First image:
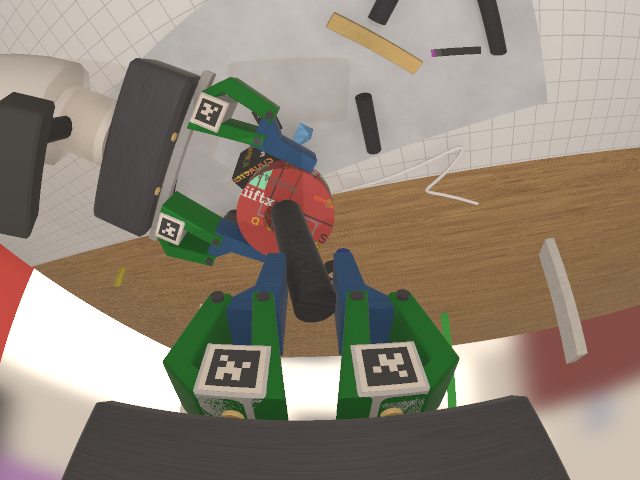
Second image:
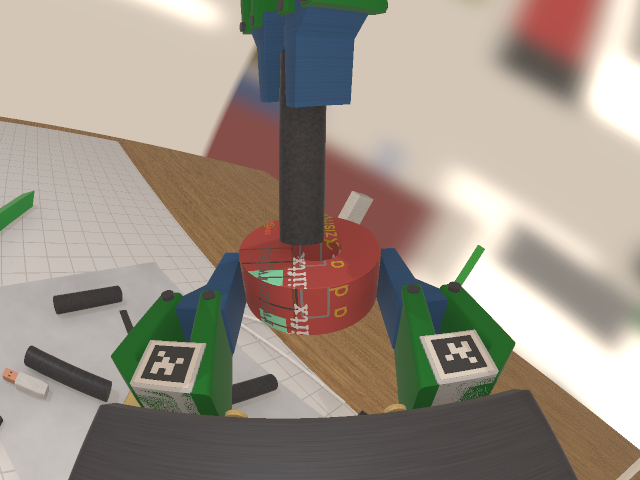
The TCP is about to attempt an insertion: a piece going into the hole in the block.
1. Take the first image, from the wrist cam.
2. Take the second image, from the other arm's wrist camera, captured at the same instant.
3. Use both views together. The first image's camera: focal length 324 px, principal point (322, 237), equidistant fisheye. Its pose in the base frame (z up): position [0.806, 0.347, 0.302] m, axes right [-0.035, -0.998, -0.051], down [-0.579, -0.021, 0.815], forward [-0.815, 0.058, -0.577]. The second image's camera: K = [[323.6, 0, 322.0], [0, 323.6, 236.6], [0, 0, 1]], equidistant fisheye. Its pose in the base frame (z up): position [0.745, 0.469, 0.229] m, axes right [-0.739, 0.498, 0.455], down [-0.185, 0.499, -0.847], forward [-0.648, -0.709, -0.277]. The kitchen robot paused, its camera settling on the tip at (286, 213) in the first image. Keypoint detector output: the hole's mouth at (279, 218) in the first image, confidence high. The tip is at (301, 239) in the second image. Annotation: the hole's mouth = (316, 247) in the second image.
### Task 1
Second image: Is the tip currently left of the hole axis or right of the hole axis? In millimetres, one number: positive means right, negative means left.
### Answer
-5.5

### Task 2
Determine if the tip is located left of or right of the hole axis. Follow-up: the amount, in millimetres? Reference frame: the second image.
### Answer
Left, 5.5 mm

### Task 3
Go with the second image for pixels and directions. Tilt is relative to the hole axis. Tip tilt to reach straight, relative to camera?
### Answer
14.6° away from the camera.

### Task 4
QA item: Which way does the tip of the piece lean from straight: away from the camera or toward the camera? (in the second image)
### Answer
The tip leans 14.6° toward the camera.

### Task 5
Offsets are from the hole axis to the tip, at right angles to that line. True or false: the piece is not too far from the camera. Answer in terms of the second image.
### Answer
False

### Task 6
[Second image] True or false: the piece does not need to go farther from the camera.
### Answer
True
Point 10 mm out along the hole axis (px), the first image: (278, 226)
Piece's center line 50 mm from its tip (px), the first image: (304, 271)
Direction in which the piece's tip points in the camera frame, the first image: [-0.25, -0.55, 0.80]
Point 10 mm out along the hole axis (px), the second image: (315, 224)
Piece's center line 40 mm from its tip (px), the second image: (302, 134)
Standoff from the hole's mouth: 2.8 mm
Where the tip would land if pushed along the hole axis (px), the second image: (302, 245)
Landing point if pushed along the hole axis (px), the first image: (286, 211)

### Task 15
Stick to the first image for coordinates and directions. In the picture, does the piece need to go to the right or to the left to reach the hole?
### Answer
It needs to go to the left.

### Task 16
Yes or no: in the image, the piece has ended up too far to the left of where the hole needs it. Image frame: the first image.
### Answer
No

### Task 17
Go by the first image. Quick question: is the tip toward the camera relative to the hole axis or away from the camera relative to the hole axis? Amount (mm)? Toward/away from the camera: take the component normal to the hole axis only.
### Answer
Toward, 5.0 mm

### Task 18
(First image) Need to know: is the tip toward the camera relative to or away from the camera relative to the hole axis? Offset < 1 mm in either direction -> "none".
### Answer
Toward
